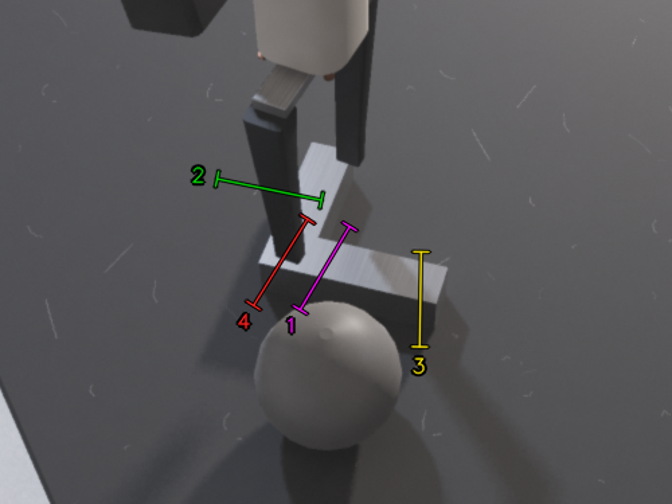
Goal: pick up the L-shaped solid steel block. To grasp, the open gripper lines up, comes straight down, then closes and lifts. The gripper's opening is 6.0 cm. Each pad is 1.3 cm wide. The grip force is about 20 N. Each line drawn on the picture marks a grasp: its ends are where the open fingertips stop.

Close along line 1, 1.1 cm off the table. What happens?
It's held firmly, and lifts cleanly.
